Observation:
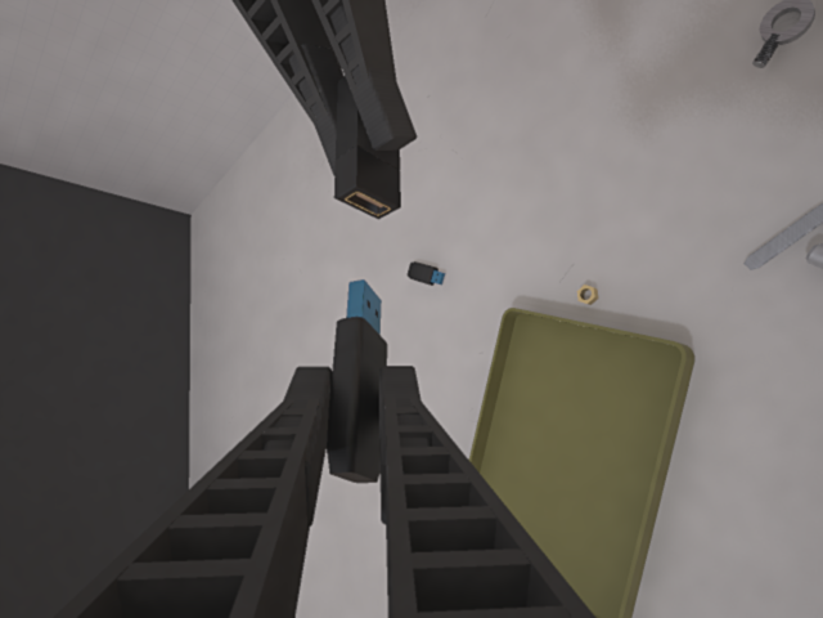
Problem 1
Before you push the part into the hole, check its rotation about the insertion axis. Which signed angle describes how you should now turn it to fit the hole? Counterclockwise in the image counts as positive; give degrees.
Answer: +25°
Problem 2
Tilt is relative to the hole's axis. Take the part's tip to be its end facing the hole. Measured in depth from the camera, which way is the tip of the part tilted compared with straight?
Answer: Away from the camera
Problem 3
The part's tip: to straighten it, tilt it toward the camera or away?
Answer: Toward, by 8°.
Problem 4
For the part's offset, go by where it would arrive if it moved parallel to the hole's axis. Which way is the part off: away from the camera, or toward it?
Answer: toward
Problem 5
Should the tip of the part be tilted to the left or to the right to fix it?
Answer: The tip should be tilted to the left.
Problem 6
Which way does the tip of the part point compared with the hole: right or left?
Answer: Right
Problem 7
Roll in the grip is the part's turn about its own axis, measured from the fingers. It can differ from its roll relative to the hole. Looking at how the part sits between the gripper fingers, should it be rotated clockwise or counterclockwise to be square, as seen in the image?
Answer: Clockwise
